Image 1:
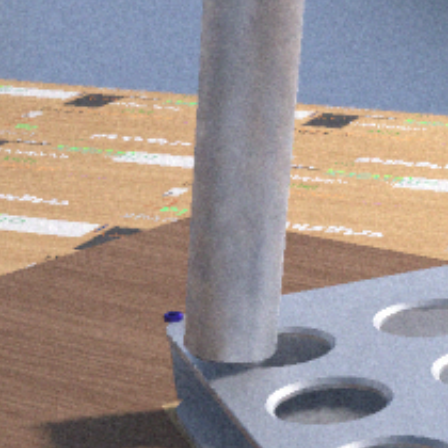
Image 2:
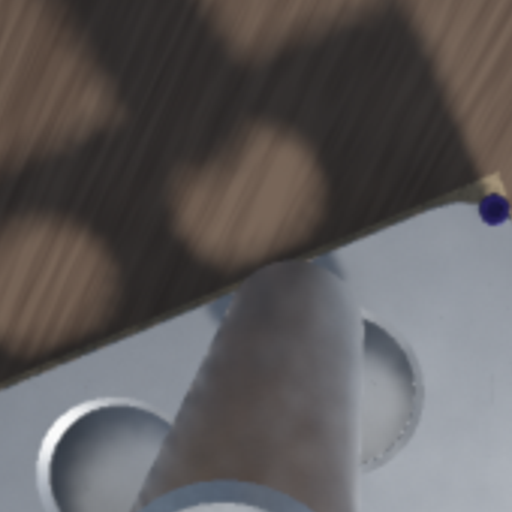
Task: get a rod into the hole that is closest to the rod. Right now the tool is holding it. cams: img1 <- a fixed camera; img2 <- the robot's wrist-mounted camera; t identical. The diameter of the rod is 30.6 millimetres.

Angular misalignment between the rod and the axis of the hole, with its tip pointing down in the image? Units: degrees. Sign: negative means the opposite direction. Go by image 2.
-10
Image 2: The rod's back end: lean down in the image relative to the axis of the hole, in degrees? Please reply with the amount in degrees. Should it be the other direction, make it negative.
10
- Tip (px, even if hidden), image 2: x=295, y=327
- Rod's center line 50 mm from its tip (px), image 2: x=279, y=396
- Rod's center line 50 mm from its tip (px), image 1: x=239, y=204
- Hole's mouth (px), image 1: x=277, y=346
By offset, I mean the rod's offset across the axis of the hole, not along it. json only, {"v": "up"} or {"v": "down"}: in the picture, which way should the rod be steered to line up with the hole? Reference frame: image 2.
{"v": "down"}
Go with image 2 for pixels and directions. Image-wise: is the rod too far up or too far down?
Too far up
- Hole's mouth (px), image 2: x=338, y=393
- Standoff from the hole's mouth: 2.4 mm
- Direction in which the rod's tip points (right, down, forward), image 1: [-0.10, 0.90, 0.43]
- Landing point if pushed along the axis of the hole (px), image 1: x=230, y=358
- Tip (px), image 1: x=229, y=351
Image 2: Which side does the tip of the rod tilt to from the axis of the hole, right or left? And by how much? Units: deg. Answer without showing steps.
0°
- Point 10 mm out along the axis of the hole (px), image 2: x=336, y=399
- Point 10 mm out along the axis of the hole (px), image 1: x=274, y=318
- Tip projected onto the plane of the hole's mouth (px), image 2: x=296, y=327
